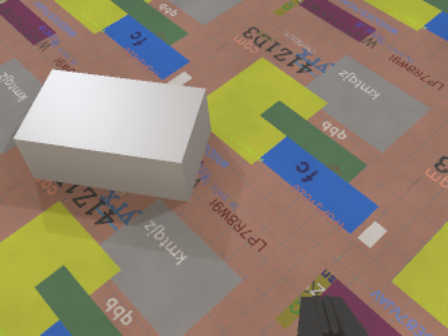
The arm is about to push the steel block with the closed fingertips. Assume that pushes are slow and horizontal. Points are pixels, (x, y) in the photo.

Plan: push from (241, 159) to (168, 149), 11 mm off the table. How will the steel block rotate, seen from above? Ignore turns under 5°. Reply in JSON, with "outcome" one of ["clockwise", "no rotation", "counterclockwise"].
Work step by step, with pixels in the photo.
In the photo, it goes mostly left.
The center of mass is at (118, 134). Projected to the push's height, it's at (121, 142).
The push's line passes through the center of mass.
Pushing left, through the center of mass, slides it with almost no turn.
Answer: {"outcome": "no rotation"}
